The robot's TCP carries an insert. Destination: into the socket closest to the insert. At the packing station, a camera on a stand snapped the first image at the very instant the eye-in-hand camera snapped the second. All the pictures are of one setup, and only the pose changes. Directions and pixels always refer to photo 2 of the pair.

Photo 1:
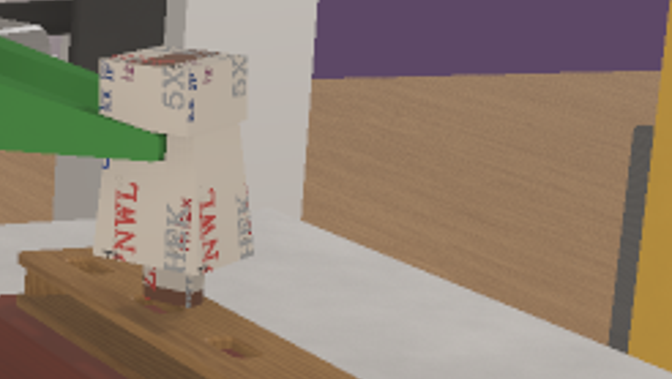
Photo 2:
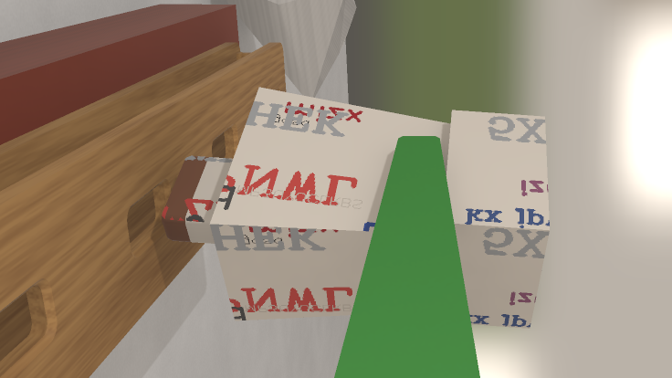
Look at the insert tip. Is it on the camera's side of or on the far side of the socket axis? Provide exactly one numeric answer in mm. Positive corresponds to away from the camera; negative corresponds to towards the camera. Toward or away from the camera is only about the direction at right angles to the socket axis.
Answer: 6.5
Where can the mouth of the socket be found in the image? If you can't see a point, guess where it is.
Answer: (151, 216)

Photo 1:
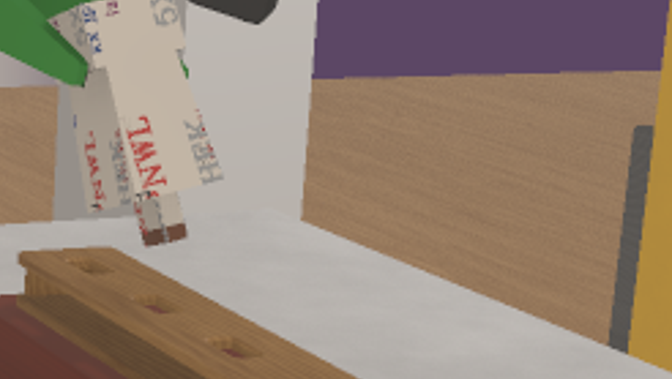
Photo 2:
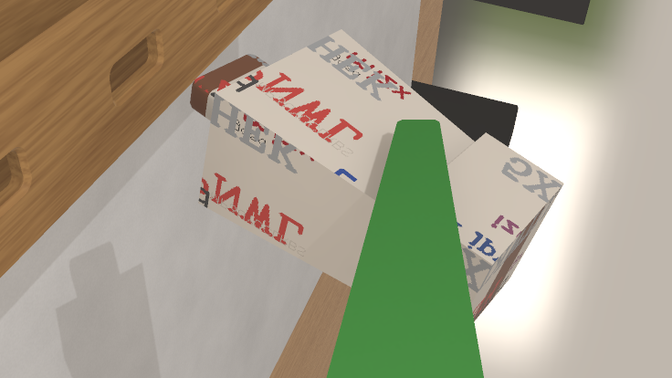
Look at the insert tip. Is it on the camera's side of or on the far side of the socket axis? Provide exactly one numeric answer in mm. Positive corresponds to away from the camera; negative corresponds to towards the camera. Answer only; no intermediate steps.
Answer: -0.5
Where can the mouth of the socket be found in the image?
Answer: (138, 66)

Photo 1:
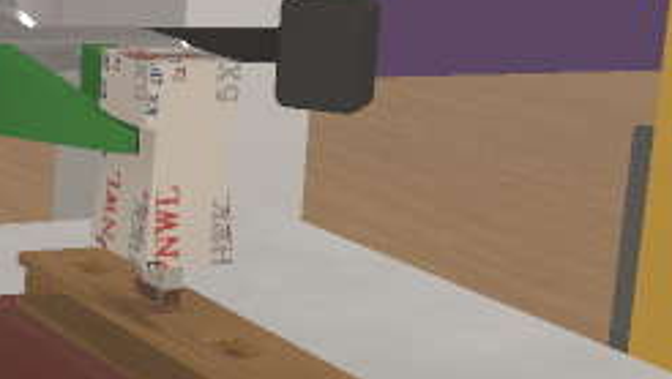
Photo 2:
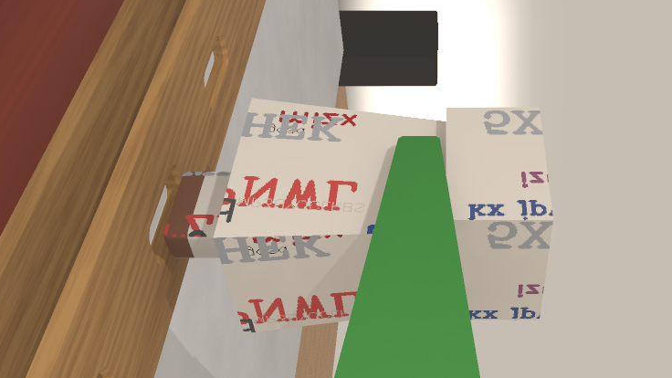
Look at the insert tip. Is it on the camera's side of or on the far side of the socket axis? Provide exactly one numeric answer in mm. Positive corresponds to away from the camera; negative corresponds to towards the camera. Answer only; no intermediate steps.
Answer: 0.0
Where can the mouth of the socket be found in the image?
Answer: (167, 213)
